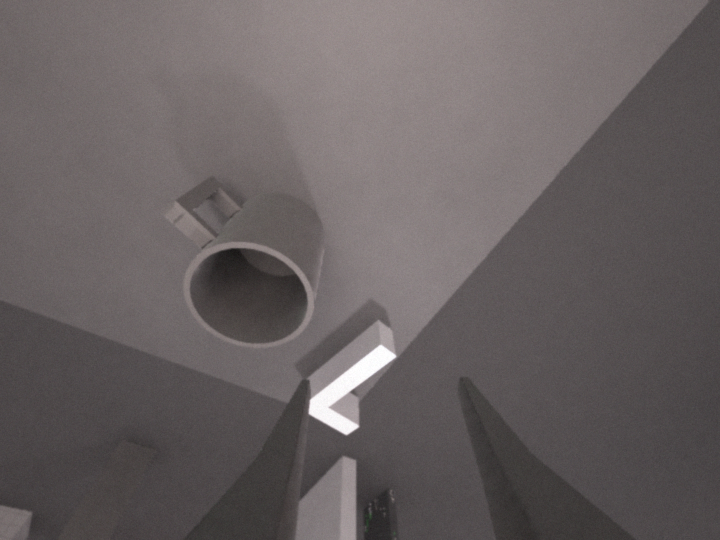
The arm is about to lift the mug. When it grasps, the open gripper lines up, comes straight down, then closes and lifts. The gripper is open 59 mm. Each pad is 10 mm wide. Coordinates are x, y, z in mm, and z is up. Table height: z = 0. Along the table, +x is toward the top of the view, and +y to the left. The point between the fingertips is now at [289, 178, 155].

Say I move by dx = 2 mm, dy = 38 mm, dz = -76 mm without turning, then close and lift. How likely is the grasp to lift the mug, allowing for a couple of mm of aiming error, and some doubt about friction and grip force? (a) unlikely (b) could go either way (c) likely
c

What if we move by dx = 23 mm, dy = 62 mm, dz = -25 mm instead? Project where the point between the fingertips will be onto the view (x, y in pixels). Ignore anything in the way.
[236, 302]

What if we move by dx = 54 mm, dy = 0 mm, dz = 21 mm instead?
[398, 305]

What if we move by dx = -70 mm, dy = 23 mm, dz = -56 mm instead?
[338, 390]

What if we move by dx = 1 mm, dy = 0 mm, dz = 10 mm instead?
[386, 405]
